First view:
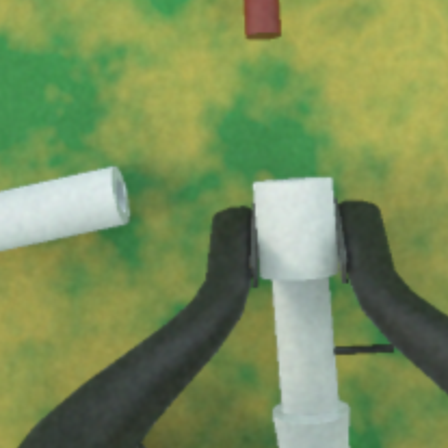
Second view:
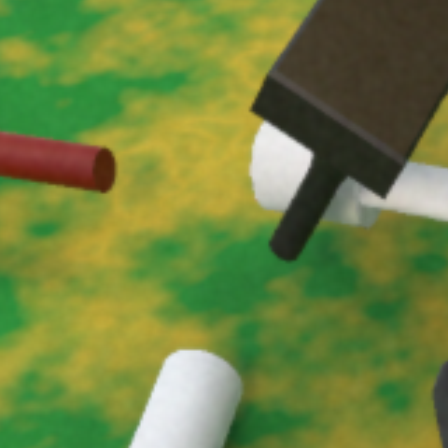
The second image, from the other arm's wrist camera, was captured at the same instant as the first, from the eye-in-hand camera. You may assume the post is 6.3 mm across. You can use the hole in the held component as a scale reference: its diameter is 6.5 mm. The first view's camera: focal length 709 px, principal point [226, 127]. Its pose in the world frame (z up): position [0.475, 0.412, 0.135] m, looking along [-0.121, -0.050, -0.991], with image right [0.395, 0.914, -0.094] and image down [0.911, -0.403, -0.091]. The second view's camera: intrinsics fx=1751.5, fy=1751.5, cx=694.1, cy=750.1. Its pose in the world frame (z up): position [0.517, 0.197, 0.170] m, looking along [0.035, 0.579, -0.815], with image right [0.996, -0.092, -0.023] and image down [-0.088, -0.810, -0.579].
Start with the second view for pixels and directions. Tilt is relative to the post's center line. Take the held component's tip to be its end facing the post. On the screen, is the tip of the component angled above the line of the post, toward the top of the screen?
Yes
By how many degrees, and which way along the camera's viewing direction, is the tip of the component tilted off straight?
2° toward the camera
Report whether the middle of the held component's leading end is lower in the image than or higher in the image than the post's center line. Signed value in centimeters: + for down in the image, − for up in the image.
-0.45
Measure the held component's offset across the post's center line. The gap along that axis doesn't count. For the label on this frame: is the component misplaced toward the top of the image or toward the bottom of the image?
Top
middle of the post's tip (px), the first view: [263, 36]
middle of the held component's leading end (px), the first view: [292, 180]
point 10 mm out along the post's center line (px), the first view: [267, 93]
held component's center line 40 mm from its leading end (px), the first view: [312, 428]
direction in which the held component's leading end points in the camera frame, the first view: [-0.08, -1.00, 0.05]
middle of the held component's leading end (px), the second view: [269, 162]
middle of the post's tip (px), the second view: [104, 170]
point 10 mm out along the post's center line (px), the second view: [168, 180]
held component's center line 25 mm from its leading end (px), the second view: [438, 193]
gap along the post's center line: 2.49 cm
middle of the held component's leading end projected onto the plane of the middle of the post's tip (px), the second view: [108, 137]
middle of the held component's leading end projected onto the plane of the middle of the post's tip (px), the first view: [282, 30]
